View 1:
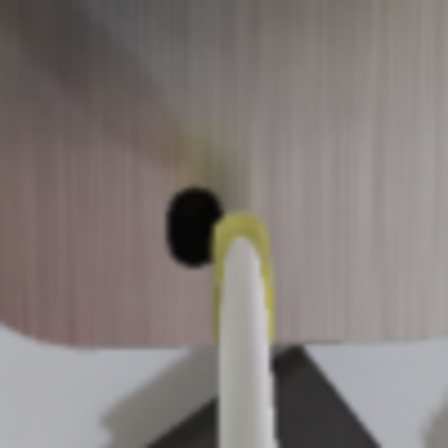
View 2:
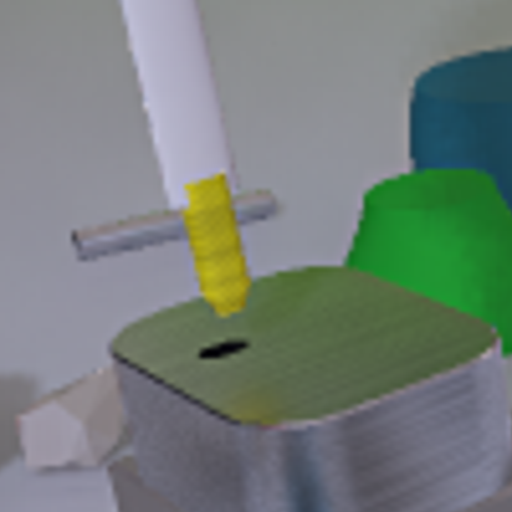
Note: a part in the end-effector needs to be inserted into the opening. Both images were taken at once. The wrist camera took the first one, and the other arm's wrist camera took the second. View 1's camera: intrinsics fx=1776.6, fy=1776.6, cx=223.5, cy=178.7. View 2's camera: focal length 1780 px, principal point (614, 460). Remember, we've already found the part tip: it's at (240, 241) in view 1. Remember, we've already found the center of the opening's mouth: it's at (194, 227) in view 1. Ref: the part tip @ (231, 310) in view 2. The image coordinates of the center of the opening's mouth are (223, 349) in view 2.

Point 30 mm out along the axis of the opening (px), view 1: (220, 345)
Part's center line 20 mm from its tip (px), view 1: (243, 319)
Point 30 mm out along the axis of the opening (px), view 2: (182, 145)
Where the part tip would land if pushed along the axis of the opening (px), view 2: (240, 354)
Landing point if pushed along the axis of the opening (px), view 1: (234, 219)
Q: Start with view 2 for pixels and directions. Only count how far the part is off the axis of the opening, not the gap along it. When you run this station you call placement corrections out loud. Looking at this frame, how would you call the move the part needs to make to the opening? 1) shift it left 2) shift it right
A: 1
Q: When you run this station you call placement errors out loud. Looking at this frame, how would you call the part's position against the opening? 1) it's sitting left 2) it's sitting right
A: 2
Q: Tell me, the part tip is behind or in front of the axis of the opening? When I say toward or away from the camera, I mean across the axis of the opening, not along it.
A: In front
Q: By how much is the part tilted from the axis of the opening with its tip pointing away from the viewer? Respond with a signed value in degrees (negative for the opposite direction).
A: -4
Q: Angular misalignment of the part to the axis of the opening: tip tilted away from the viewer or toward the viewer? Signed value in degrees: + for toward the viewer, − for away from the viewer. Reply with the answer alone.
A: 4
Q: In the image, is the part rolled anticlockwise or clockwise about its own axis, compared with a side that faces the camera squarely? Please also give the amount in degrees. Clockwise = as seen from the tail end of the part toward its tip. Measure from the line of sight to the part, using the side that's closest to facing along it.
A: Hard to tell from this view: somewhere between 7 deg clockwise and 39 deg anticlockwise. A closer look or another angle would help.
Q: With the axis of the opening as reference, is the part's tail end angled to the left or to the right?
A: Left
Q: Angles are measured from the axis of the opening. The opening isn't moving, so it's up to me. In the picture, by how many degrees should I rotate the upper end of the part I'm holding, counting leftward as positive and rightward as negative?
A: -2°
